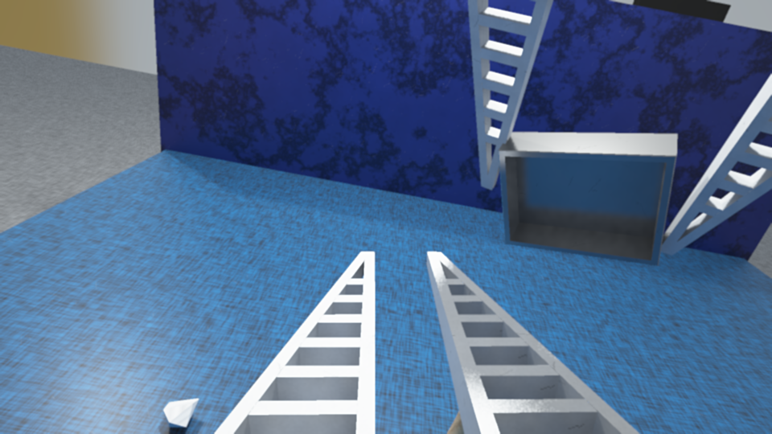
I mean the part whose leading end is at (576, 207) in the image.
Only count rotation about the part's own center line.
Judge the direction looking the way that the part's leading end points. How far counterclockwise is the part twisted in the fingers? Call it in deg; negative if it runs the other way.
-18

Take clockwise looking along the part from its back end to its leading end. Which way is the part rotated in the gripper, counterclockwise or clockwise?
clockwise

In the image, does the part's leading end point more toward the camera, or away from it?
toward

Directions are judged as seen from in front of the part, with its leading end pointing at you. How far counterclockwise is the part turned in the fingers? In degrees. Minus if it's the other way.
18
